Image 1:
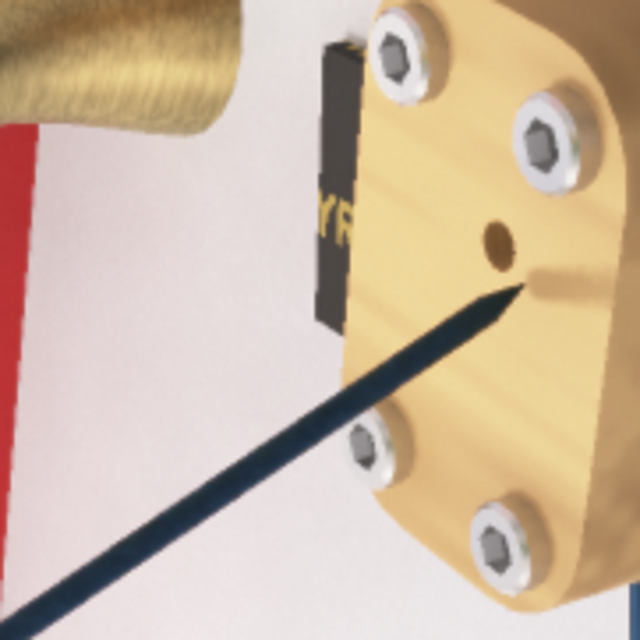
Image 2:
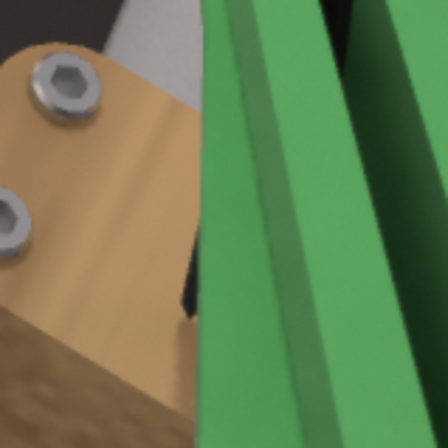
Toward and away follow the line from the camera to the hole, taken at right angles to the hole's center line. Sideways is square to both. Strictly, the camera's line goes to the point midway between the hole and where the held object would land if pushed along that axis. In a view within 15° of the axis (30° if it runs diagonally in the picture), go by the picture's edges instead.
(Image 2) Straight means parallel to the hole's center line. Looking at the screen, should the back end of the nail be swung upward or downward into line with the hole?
downward
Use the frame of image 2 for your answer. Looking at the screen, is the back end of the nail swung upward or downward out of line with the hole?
upward
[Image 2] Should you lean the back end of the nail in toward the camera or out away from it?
away
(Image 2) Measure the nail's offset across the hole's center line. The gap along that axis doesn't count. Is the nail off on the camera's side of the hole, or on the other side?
the camera's side
